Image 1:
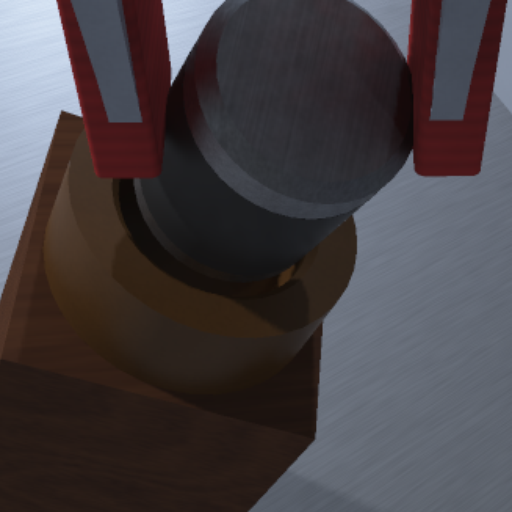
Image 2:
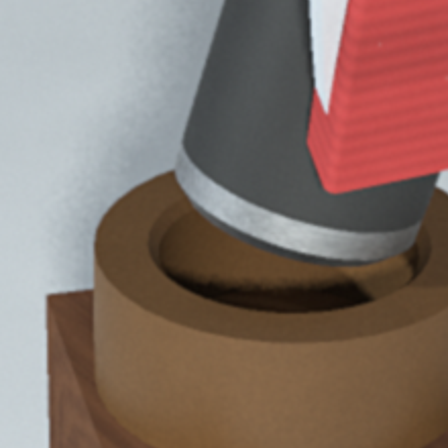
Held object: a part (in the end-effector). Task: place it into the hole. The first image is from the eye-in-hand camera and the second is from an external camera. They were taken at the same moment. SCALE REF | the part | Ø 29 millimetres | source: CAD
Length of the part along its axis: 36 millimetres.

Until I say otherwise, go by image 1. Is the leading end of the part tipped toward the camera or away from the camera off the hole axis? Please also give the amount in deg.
15 degrees away
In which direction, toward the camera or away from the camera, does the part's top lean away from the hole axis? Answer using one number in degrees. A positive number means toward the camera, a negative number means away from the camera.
15
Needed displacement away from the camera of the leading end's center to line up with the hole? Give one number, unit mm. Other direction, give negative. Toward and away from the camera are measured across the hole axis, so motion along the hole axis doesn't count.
0.0
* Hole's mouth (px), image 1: (219, 205)
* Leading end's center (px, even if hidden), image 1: (227, 191)
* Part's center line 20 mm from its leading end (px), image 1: (273, 136)
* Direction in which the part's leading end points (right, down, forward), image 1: [-0.38, 0.22, 0.90]
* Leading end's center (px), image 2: (290, 214)
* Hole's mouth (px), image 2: (288, 241)
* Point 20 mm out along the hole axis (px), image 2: (297, 81)
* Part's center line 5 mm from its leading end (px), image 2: (303, 174)
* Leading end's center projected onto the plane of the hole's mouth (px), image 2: (288, 241)
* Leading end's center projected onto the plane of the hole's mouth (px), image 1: (219, 205)
